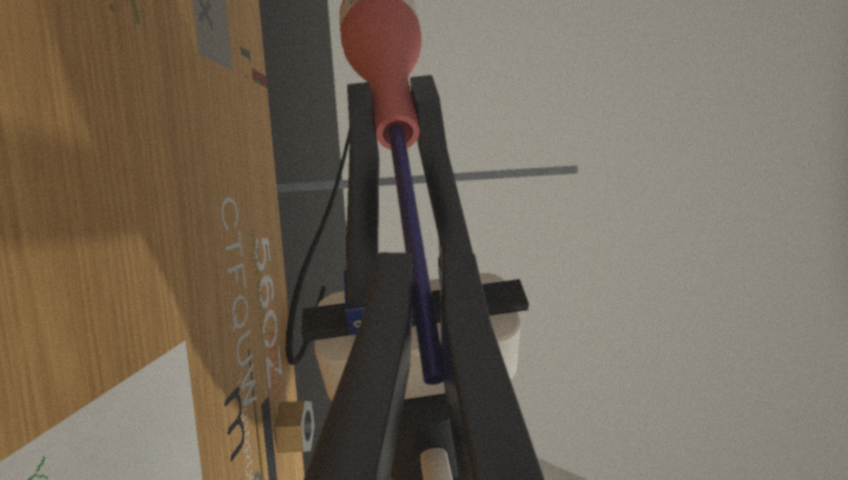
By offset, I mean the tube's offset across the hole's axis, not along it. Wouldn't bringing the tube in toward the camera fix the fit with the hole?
No
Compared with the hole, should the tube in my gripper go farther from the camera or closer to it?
It should go farther from the camera.
